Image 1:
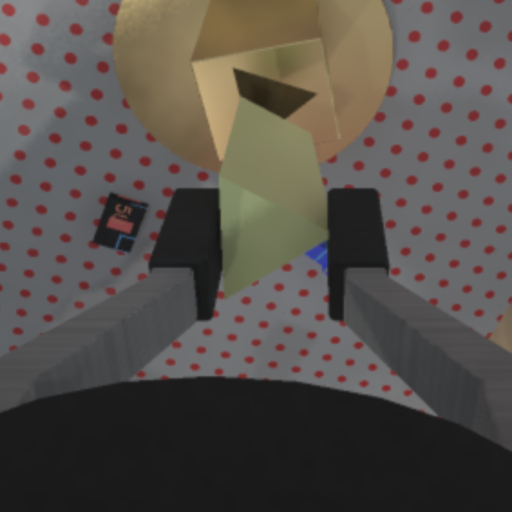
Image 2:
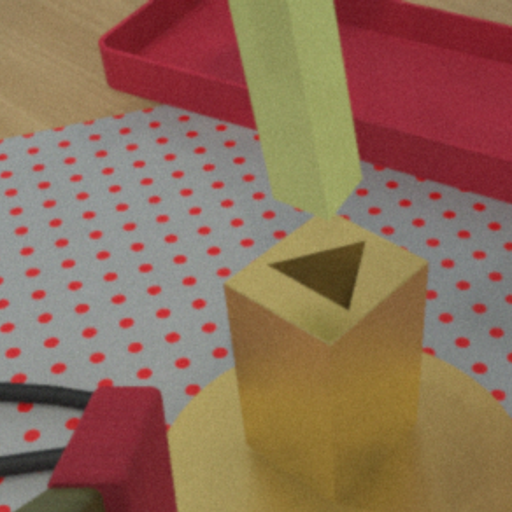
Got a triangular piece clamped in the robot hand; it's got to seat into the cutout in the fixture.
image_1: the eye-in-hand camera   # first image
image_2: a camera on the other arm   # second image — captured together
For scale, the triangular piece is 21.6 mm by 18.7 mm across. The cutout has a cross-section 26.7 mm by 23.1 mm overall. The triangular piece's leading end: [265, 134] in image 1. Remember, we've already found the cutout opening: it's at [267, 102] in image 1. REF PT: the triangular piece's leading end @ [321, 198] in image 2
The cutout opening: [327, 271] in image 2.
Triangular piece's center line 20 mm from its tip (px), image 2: [305, 114]
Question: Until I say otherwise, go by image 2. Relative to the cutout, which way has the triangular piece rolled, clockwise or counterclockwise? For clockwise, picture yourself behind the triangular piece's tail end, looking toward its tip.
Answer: Clockwise
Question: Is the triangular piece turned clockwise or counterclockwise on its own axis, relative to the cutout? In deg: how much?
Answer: 10° clockwise
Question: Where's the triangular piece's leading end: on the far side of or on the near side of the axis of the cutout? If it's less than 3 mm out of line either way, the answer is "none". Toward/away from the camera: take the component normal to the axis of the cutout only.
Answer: none
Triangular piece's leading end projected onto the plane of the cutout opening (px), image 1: [266, 99]
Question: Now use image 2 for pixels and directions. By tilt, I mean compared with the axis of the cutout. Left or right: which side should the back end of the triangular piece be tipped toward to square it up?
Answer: Right
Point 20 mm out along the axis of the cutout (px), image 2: [325, 205]
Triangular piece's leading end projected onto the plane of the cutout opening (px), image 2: [323, 269]
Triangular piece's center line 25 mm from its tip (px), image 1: [263, 160]
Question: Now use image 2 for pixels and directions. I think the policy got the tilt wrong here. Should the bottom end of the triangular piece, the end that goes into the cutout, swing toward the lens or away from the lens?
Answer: away
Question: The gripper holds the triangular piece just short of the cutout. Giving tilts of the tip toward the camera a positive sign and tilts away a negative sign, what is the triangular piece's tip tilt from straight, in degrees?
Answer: +13°
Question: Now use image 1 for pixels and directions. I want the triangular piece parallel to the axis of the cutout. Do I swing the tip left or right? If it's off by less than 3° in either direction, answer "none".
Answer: none
